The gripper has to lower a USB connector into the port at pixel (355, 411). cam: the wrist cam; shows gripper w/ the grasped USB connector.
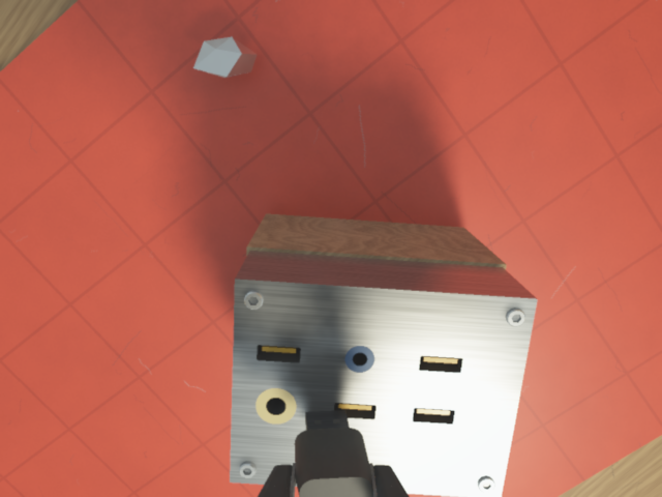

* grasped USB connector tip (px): (325, 417)
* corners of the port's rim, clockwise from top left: (334, 402), (376, 405), (375, 419), (333, 417)
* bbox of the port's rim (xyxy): [333, 402, 376, 419]
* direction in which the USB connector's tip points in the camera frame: [-0.08, -0.27, 0.96]
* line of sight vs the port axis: 32°

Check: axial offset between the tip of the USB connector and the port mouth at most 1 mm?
yes
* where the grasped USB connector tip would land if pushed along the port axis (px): (325, 416)

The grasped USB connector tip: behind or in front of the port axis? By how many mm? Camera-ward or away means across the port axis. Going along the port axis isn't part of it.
behind, 1.3 mm

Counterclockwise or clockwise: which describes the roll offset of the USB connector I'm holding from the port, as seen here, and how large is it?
Counterclockwise, 4°.

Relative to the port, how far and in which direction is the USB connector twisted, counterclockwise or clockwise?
It's twisted 4° counterclockwise.

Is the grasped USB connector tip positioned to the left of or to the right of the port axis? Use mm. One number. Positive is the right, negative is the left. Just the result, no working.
-8.7

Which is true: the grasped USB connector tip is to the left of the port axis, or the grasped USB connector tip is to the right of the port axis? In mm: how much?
left, 8.7 mm

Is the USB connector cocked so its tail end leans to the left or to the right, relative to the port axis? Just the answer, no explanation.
right

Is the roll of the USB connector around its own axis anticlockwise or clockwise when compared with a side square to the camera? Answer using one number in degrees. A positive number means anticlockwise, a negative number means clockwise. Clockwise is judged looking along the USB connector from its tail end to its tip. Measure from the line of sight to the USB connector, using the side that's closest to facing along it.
-7
